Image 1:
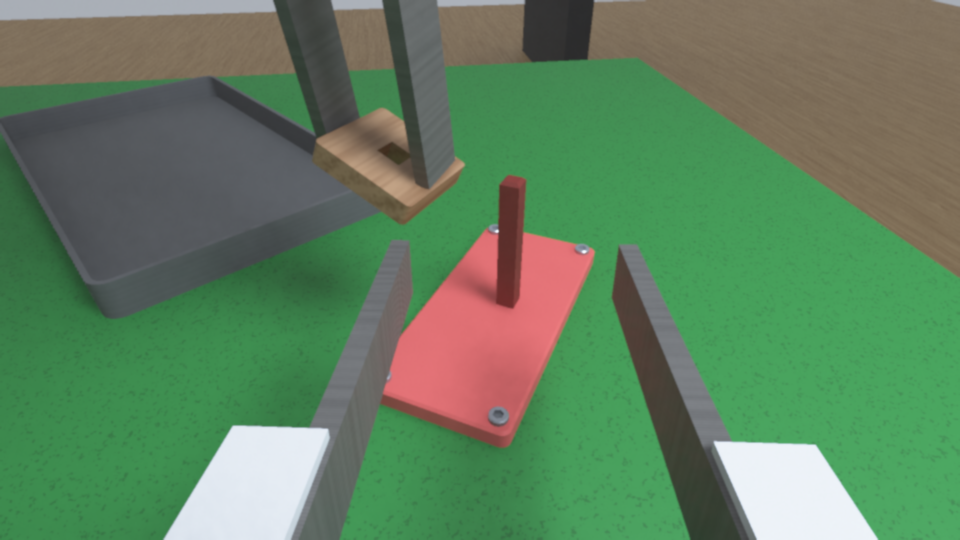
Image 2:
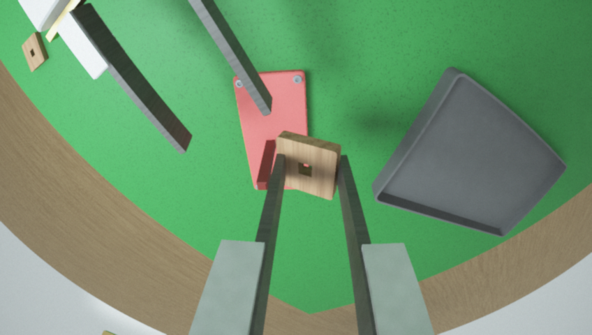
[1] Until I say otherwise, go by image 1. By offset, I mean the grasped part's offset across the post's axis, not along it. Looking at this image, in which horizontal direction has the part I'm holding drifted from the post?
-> To the left.
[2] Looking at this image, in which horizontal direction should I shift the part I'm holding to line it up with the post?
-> To the right.
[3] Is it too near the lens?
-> Yes
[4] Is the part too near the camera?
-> Yes
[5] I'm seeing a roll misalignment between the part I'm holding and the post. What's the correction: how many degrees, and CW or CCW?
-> 3° CCW
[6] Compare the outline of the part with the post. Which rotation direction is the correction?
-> Counterclockwise
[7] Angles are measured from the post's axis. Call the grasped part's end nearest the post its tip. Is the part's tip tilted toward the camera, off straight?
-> No.
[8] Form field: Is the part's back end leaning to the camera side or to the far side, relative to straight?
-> The back end leans 11° to the camera side.
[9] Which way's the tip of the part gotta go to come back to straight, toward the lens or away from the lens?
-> Toward
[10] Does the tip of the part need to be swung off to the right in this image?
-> Yes.
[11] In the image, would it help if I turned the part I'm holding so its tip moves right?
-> Yes
